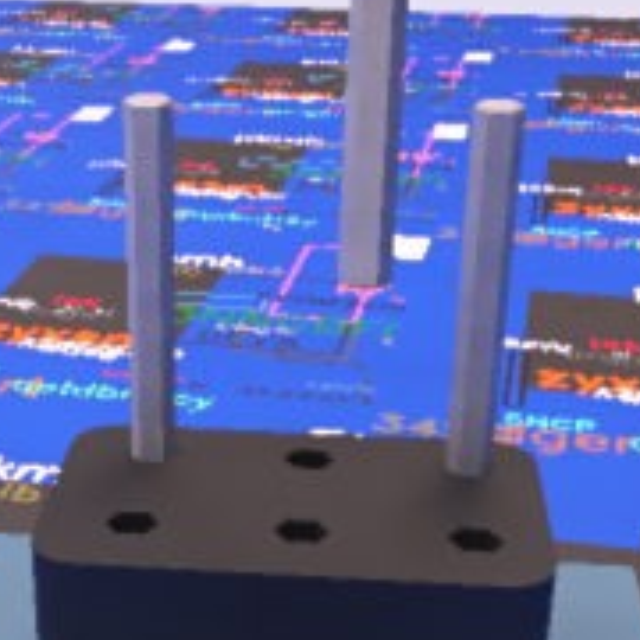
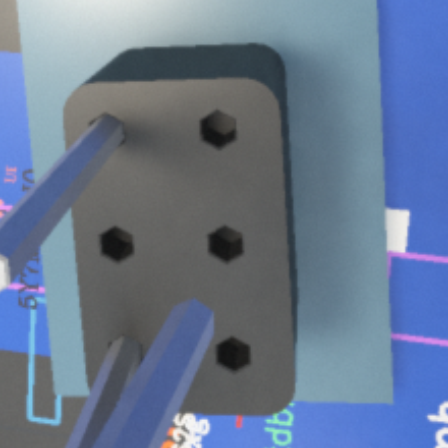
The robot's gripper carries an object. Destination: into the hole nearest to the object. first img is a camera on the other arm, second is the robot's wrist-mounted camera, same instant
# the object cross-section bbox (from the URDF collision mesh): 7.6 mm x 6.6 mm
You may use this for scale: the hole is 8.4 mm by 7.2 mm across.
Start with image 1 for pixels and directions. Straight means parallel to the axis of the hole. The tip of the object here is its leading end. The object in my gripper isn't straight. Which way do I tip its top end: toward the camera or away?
Toward the camera.
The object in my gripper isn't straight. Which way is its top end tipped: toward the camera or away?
Away from the camera.
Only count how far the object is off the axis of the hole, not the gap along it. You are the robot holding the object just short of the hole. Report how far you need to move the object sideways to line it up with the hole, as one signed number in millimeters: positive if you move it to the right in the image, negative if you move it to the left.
-7.4 mm
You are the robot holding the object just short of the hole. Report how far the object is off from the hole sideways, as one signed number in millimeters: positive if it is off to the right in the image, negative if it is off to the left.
+7.4 mm
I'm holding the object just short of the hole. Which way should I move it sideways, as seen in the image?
Left.
